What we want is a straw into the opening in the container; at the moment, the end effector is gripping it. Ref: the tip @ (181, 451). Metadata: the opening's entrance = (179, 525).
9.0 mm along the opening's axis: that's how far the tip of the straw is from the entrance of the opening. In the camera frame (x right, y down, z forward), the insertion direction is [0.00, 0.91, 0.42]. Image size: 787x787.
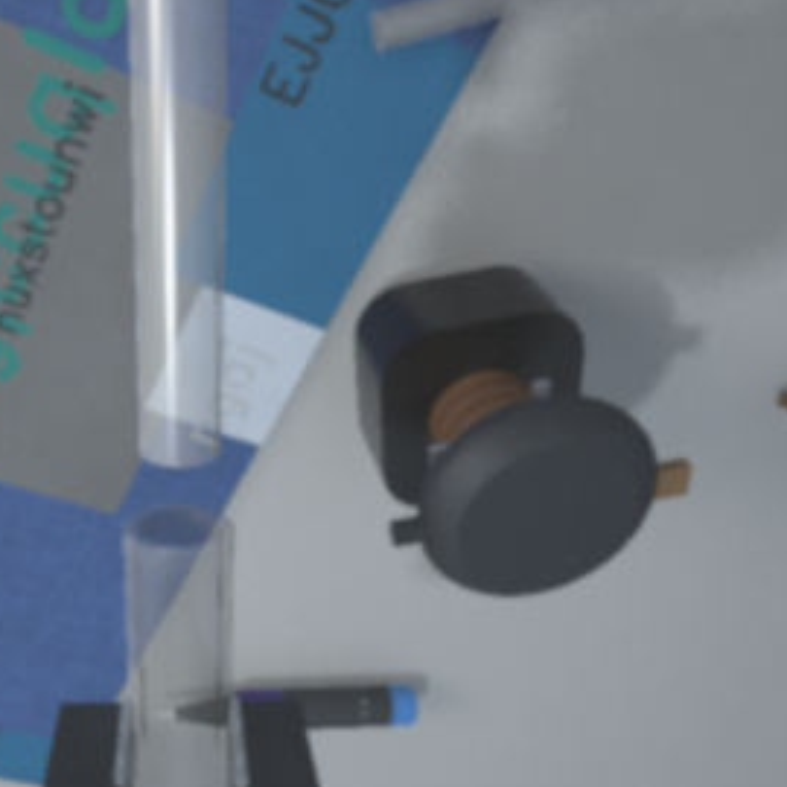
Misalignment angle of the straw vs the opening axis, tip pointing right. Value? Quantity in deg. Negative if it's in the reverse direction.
0.0
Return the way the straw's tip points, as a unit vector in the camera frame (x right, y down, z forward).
[0.00, 0.91, 0.42]
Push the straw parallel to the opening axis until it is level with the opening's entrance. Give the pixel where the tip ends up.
(181, 524)
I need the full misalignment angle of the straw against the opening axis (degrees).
0.0
